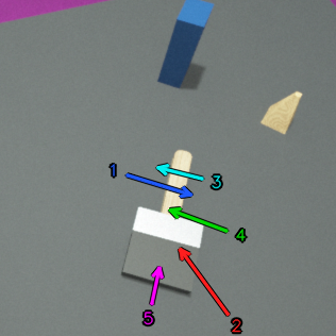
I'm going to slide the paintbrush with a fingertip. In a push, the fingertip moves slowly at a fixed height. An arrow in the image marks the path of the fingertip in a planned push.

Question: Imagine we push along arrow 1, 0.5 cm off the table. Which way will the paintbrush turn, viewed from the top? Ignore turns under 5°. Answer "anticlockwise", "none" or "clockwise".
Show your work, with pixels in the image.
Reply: The push goes from (127, 175) to (190, 194).
In the image, it goes mostly right.
The center of mass is at (166, 228).
The push's line passes above the center of mass.
Pushing right, above the center of mass, turns it clockwise.
Answer: clockwise
